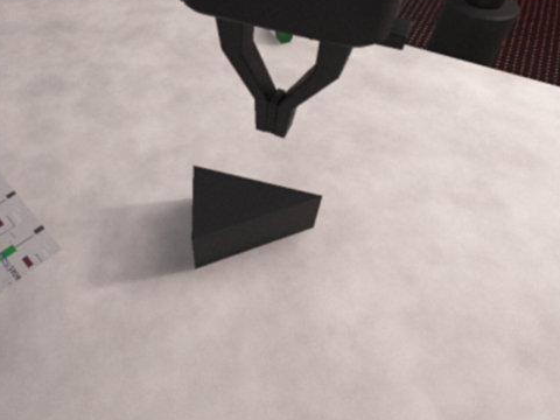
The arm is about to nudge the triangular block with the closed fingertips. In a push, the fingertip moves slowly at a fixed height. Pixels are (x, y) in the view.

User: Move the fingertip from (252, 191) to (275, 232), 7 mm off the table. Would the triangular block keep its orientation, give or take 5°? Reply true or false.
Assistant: false
